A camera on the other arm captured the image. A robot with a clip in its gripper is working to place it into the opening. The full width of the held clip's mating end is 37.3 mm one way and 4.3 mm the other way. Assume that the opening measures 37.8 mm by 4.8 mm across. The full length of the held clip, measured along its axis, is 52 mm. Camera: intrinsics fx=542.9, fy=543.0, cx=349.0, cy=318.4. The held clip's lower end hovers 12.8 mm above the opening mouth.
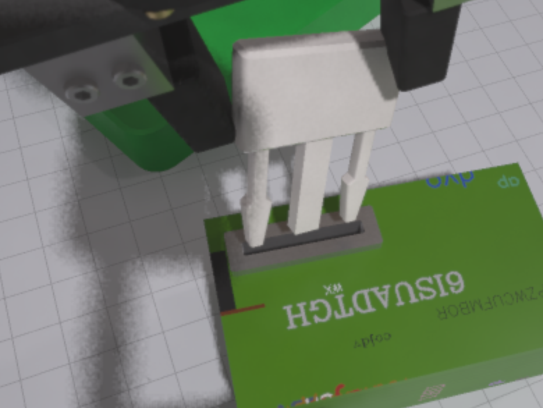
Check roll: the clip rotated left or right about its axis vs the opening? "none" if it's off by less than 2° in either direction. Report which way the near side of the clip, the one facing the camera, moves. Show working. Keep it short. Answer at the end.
Across its leading end, its midline runs from (247, 242) to (352, 215)
Matched to the opening, that would run from (242, 231) to (358, 225)
So it's rolled about 15° right
Answer: right
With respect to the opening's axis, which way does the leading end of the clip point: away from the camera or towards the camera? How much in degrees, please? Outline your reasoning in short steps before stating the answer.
If it were straight, the clip would be seen about 32° from end-on
It's seen about 50° from end-on
Its top leans 50 - 32 = 18° away from the camera, so its leading end points towards the camera
Answer: 18° towards
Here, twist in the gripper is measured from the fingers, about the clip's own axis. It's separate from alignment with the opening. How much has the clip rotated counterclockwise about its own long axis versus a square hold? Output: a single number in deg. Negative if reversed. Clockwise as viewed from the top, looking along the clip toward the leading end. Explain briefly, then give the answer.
Across its leading end, its midline runs from (247, 242) to (352, 215)
Square in the fingers, that would run from (242, 227) to (360, 228)
So it's rolled about 21° counterclockwise
Answer: 21
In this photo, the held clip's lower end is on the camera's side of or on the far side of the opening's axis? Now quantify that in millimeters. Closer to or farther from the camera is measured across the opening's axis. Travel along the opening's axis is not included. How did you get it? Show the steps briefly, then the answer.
Leading end at (302, 228), opening at (303, 237)
Gap along the axis ≈ 12.8 mm
Pushed straight in, it lands at (303, 250)
Its miss has a component of 13.4 px towards the camera
Scale that way ≈ 2.87 px/mm
Offset = 13.4 / 2.87 = 4.7 mm
Answer: 4.7 mm to the camera's side
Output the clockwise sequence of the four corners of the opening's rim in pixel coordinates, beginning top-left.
(241, 242), (361, 219), (365, 232), (243, 256)
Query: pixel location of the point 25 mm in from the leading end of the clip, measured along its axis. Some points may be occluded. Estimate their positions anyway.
(313, 150)
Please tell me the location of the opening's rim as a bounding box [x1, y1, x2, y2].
[241, 219, 365, 256]
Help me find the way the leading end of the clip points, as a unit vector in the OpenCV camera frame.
[-0.17, 0.64, 0.75]
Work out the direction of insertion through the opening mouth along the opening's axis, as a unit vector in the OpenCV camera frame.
[-0.05, 0.38, 0.92]
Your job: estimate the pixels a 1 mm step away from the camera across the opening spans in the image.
2.8
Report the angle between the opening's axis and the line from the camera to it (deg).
31
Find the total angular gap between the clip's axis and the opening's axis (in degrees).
20
